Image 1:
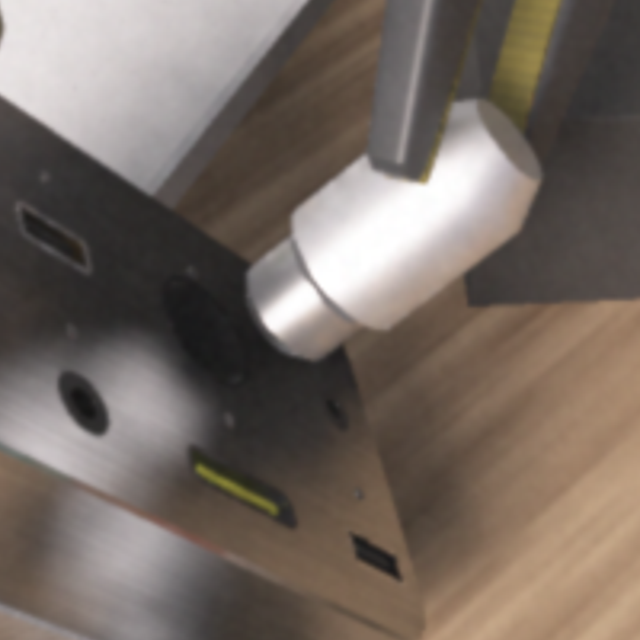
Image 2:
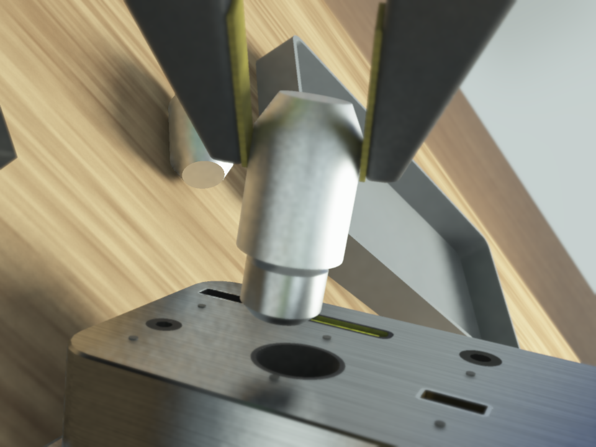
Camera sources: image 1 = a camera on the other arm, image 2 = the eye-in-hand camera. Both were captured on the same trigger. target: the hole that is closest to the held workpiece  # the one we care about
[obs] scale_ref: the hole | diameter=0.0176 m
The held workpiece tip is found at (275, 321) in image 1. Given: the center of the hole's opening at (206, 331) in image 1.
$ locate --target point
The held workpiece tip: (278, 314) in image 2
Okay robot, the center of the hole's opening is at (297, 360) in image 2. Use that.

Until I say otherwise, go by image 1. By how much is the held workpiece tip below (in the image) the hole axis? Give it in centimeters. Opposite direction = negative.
+0.45
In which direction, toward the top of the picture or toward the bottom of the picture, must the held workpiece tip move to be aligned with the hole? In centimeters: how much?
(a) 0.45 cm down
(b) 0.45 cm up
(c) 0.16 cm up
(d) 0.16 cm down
b
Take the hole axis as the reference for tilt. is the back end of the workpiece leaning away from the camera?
no
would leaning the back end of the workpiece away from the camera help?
yes
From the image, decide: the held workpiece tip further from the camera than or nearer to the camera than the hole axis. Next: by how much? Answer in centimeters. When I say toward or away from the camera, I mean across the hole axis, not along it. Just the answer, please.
Further, 0.38 cm
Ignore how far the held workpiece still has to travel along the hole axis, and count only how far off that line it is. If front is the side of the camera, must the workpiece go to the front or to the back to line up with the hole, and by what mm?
To the front, 3.8 mm.
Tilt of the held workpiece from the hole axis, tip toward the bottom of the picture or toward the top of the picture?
Down
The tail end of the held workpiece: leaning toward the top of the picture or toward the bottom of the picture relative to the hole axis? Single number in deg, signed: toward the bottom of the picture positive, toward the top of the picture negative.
-4
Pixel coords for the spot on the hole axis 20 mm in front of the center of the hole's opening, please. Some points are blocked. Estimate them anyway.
(311, 260)
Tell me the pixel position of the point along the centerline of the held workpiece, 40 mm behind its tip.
(479, 162)
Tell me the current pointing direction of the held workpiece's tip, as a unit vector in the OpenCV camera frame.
[-0.74, 0.57, 0.35]
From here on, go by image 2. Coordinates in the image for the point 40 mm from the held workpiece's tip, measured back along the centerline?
(310, 124)
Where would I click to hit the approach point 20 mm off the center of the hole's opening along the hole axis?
(308, 267)
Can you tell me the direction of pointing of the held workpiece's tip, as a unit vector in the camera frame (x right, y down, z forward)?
[-0.16, 0.95, 0.25]
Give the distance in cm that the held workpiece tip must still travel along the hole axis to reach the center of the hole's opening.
0.85 cm
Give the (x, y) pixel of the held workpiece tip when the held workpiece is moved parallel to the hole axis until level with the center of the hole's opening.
(274, 352)
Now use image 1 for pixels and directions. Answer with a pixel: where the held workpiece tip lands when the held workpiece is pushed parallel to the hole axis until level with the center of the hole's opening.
(231, 350)
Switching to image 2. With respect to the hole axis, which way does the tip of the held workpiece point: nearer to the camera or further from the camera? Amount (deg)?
Further, 3 degrees
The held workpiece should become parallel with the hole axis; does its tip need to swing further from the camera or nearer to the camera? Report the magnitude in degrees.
Nearer, 3 degrees
